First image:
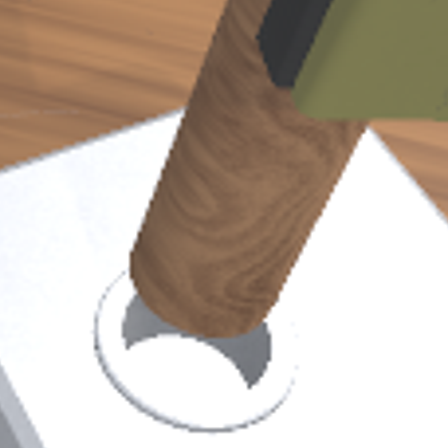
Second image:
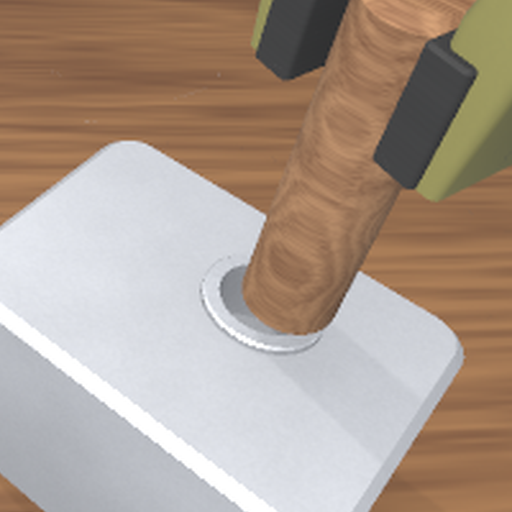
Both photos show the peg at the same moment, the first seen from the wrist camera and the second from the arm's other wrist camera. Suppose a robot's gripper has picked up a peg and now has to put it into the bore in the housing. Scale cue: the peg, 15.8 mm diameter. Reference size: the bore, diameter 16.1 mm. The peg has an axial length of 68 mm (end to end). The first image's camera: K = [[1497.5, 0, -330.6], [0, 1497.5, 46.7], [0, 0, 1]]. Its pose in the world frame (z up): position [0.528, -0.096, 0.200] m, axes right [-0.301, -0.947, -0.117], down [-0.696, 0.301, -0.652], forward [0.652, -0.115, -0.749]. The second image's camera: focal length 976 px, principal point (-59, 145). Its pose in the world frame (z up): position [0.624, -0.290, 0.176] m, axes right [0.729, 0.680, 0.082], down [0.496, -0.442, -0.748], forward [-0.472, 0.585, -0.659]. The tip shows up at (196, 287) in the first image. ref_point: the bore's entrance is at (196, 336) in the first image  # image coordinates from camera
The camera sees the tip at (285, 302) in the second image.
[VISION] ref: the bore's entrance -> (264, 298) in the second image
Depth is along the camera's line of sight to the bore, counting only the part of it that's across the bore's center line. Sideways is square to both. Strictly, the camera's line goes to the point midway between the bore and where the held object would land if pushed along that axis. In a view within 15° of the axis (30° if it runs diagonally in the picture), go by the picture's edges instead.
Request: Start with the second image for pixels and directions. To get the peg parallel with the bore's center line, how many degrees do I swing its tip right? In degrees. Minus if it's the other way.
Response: -1

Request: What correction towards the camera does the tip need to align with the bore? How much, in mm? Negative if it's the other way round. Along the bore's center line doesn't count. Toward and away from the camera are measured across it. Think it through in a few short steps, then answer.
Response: The second image: tip at (285, 302), bore at (264, 298)
The first image: tip at (196, 287), bore at (196, 336)
Let g be the gap along the axis, d the offset away from the second image's camera, and s the offset to the right in the second image
s ≈ 3.3 mm
In the second image it looks 1.0 mm out along the axis: 0.71 g + 0.7 d - 0.01 s = 1.0
In the first image it looks 5.2 mm out along the axis: 0.53 g - 0.69 d + 0.5 s = 5.2
Solving: g = 3.7 mm, d = -2.3 mm
Answer: -2.3

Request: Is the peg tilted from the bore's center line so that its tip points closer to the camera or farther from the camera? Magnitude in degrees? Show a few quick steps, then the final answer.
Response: If it were straight, the peg would be seen about 46° from end-on
It's seen about 39° from end-on
Its top leans 46 - 39 = 7° closer to the camera, so its tip points farther from the camera
Answer: 7 degrees farther
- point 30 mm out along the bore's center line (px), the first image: (241, 179)
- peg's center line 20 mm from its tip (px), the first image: (246, 176)
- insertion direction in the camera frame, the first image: [0.12, 0.65, 0.75]
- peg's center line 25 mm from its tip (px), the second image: (327, 209)
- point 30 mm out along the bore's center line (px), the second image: (322, 175)
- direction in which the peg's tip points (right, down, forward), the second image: [0.00, 0.69, 0.73]
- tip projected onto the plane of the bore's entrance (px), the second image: (279, 315)
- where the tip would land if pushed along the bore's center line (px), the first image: (191, 304)

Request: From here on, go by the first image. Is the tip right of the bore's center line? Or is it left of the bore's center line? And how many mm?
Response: 1.3 mm left

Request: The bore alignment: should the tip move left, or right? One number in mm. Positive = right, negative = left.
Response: 1.3

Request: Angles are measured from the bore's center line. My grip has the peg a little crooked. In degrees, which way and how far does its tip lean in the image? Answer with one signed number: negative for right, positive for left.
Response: 5°

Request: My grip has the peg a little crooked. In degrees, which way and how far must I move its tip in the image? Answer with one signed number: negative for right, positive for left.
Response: -5°
